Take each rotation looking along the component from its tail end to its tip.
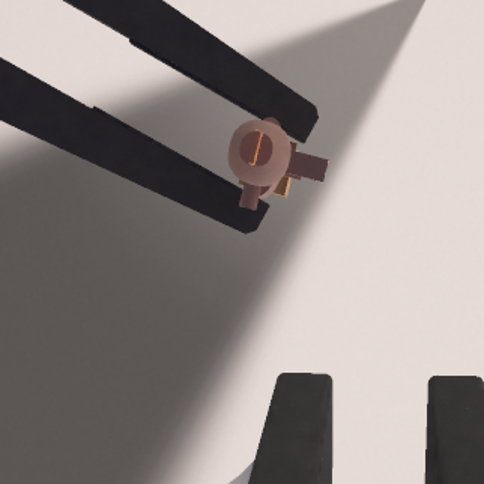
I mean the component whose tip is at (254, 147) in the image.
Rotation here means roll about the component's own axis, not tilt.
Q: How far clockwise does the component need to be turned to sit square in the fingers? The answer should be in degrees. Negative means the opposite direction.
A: -15
